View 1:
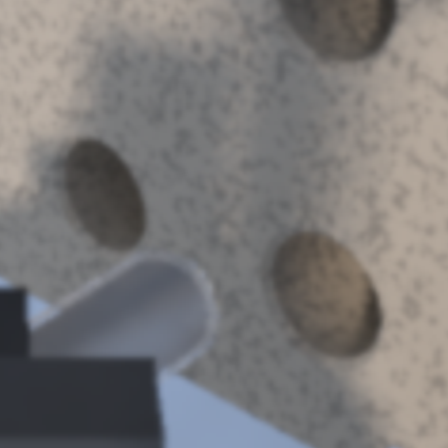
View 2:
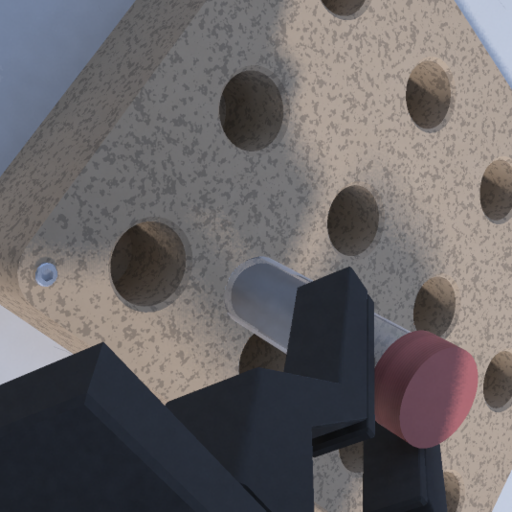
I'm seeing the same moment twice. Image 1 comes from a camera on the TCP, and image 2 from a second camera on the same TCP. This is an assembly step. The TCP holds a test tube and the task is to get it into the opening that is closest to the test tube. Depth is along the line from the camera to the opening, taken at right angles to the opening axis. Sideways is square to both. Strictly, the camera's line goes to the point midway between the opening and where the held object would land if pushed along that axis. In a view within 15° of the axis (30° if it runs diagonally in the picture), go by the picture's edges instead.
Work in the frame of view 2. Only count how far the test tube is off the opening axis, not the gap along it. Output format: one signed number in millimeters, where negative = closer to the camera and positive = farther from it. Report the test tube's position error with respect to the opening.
8.4
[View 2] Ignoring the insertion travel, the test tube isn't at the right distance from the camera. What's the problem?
It's too far from the camera.
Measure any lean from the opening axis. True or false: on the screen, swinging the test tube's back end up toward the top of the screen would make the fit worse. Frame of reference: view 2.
False
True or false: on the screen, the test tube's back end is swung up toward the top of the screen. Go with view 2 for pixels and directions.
False
